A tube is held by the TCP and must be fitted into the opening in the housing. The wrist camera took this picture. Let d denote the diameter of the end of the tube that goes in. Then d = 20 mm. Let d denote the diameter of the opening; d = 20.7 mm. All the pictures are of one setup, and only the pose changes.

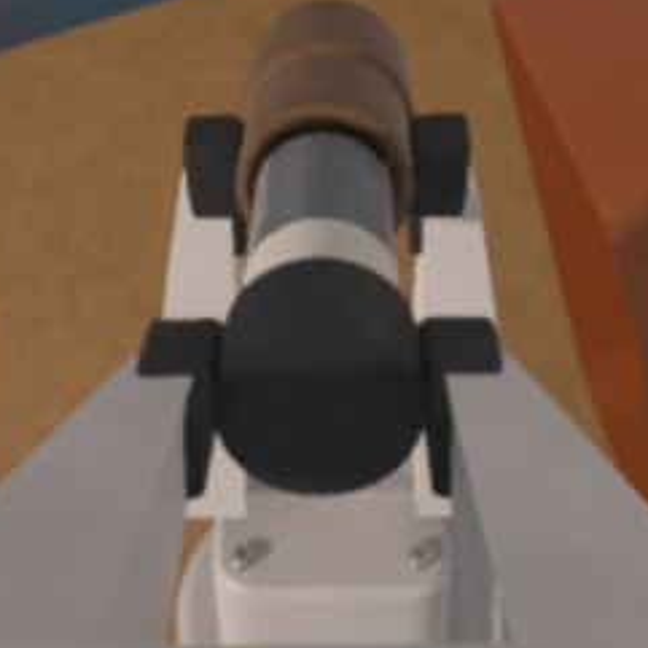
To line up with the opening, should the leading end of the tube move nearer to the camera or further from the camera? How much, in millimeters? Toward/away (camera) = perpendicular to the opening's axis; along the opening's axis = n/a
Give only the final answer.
0 mm

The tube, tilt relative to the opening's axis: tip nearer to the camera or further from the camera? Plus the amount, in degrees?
5.6 deg nearer

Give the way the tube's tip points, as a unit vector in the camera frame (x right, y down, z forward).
[0.00, -0.40, 0.92]

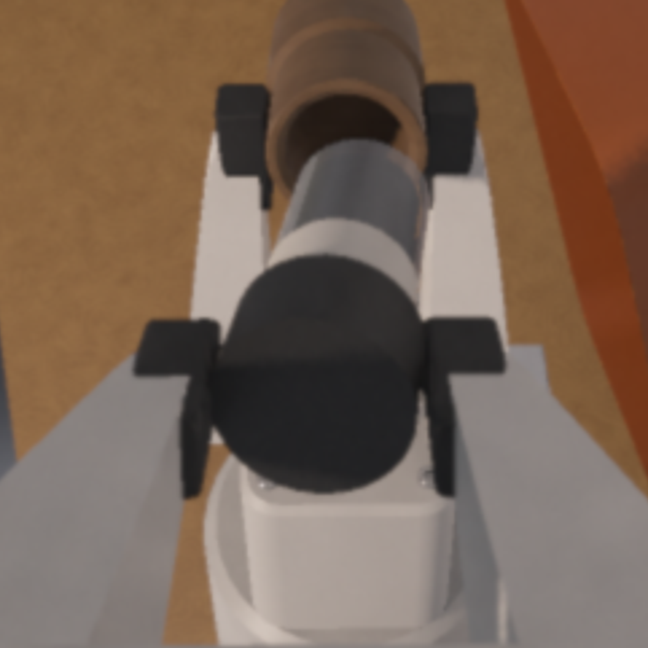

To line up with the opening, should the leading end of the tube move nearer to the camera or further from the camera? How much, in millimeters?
3 mm further

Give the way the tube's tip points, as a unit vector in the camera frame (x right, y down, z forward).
[0.14, -0.37, 0.92]

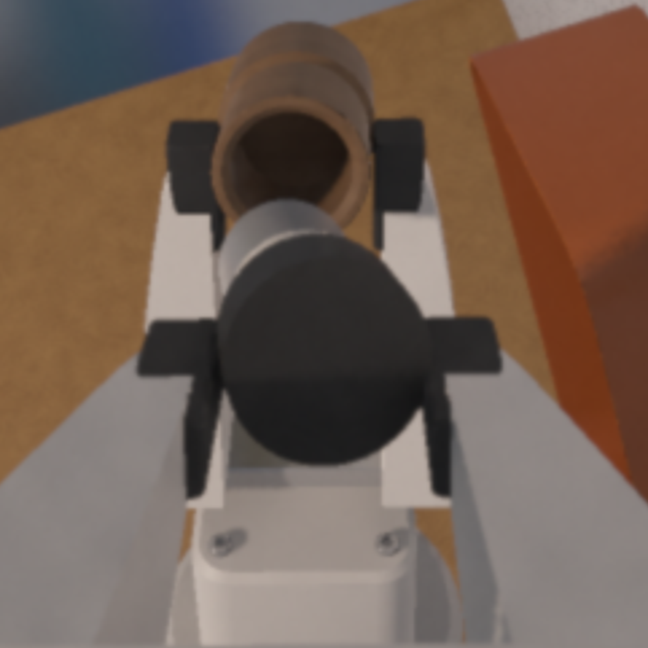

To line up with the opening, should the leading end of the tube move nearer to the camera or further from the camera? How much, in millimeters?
7 mm nearer

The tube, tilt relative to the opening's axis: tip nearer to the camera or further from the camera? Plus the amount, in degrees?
11.7 deg further

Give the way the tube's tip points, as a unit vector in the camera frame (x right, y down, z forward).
[-0.14, -0.05, 0.99]

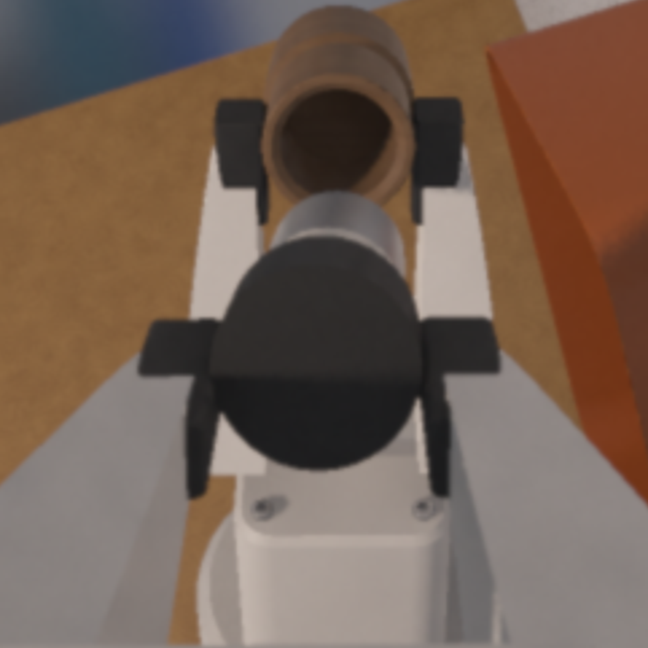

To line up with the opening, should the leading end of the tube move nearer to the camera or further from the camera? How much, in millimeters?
7 mm nearer

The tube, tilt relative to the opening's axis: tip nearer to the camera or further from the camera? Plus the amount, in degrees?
8.5 deg further

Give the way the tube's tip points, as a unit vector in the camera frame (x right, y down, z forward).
[0.05, -0.09, 0.99]
